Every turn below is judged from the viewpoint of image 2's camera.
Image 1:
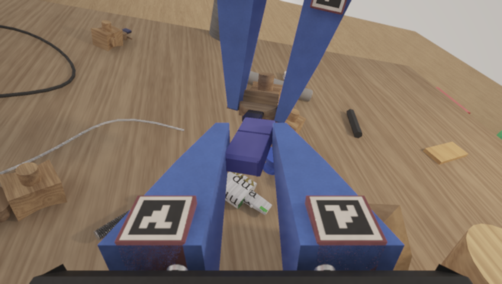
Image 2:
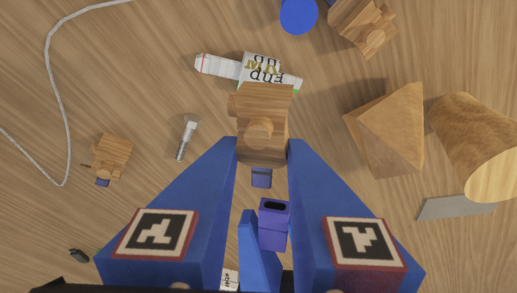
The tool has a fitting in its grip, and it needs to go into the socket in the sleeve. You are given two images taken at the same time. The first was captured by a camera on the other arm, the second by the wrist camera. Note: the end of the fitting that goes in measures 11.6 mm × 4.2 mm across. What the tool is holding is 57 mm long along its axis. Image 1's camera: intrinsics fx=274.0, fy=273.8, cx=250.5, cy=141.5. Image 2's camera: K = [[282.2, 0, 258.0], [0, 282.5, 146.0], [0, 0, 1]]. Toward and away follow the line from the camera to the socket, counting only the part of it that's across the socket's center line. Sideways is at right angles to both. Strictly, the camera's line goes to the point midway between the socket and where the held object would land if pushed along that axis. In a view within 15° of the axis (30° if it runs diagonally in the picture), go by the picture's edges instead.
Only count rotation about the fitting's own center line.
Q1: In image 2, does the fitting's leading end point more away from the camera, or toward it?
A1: away
